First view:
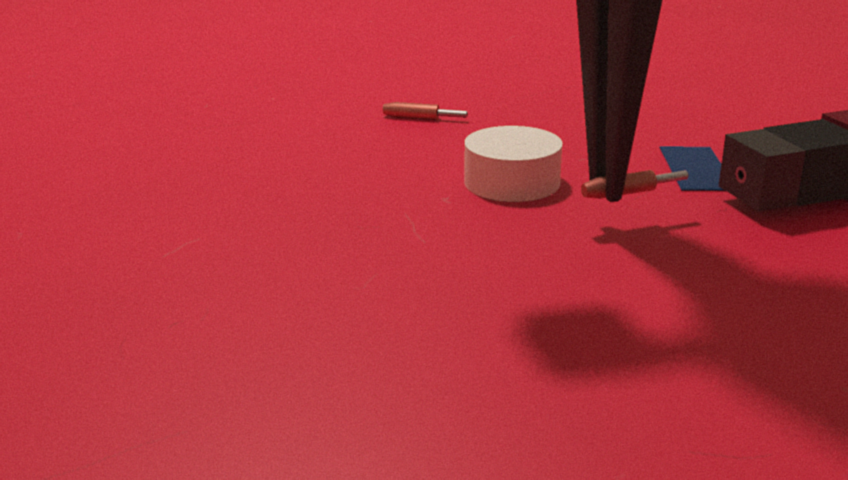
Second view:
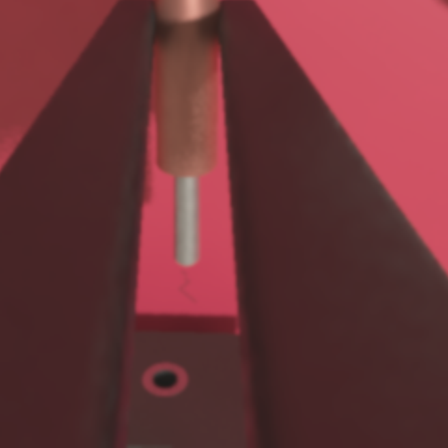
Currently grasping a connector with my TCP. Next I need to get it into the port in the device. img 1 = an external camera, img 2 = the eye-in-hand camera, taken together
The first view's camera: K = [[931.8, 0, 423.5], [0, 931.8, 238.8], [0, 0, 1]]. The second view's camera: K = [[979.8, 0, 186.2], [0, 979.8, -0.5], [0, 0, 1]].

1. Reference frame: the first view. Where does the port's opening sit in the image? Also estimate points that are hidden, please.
(740, 174)

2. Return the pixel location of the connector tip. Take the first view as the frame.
(686, 174)

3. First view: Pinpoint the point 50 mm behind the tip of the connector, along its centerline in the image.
(586, 190)

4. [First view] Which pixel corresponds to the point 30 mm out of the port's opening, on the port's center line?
(683, 183)

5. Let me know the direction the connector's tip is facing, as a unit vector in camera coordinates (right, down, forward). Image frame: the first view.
[0.95, -0.15, 0.28]

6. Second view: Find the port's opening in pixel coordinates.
(165, 379)

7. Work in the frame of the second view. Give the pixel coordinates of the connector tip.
(186, 260)

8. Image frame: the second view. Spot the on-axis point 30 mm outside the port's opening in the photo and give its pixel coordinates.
(163, 230)

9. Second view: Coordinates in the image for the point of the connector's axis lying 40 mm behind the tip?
(186, 27)

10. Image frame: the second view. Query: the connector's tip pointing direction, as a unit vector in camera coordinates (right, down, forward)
[0.00, 0.93, 0.37]

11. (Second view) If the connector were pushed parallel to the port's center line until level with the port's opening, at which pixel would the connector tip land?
(186, 390)

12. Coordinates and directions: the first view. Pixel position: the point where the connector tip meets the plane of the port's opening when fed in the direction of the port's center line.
(736, 167)

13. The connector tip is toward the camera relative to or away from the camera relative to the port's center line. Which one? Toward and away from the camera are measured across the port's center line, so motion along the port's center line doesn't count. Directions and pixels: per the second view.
toward

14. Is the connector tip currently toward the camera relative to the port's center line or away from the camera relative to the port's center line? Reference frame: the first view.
away

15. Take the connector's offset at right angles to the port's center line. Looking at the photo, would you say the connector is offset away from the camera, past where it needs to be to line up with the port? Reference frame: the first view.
Yes
